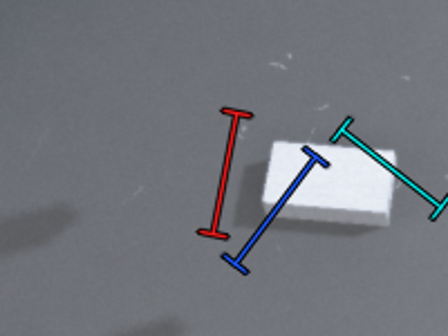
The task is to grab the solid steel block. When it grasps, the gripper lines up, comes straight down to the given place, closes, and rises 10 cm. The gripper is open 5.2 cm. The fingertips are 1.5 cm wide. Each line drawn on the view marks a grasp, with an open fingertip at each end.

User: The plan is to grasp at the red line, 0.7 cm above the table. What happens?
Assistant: The fingers miss it, and close on air.
